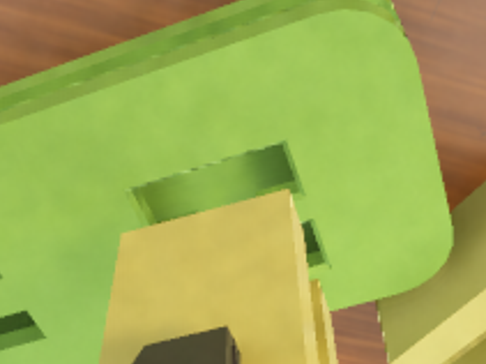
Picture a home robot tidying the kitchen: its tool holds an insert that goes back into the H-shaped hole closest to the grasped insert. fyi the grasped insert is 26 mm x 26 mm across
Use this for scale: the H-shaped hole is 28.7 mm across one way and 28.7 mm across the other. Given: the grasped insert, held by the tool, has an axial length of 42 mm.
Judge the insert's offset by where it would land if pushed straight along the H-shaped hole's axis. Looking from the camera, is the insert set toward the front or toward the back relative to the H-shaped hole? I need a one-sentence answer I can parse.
It is set toward the front.

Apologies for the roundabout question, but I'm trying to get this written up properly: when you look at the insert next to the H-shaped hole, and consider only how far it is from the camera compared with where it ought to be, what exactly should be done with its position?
Move it farther from the camera
